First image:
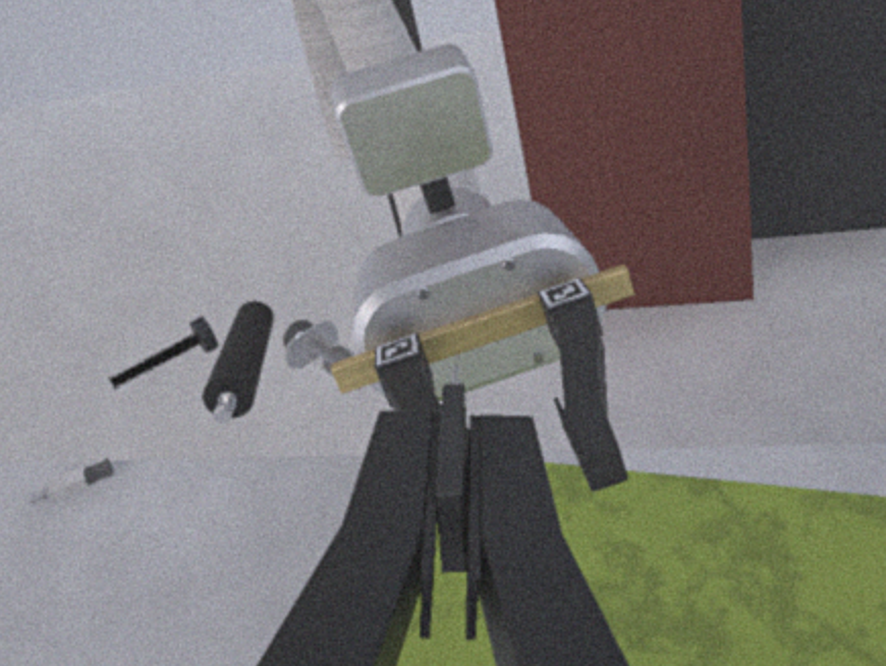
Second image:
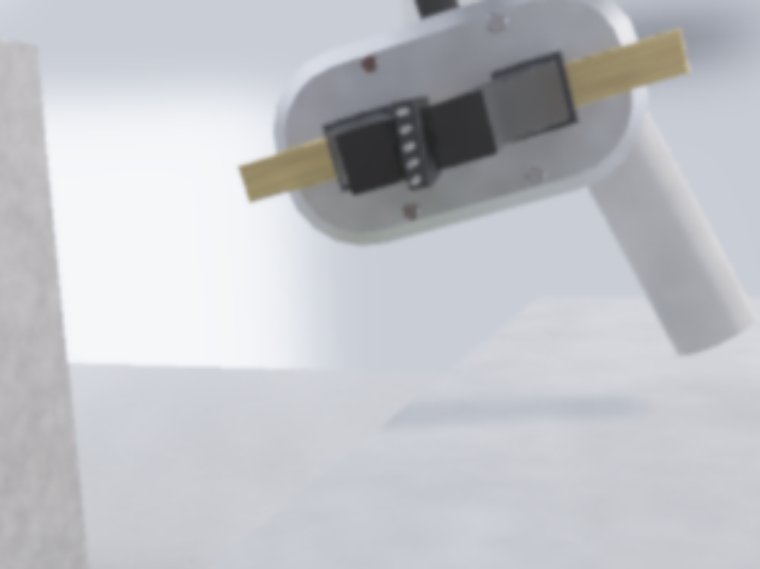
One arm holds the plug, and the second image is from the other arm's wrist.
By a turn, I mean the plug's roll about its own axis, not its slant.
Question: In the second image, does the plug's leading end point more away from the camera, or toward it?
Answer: toward

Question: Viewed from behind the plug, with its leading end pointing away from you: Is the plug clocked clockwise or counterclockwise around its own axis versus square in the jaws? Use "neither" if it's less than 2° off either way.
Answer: counterclockwise

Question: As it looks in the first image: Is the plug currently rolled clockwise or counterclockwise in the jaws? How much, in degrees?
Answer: 5° counterclockwise
